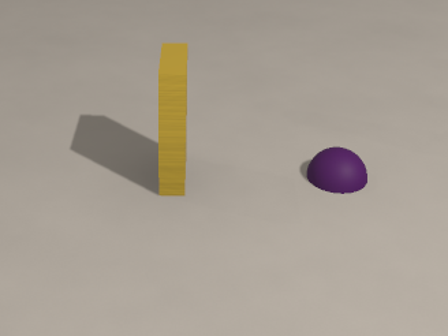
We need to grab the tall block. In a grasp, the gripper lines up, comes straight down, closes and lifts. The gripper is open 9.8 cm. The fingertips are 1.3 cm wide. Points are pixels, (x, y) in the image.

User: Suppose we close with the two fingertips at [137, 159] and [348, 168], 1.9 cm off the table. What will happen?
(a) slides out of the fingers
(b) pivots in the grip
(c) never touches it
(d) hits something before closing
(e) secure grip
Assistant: a
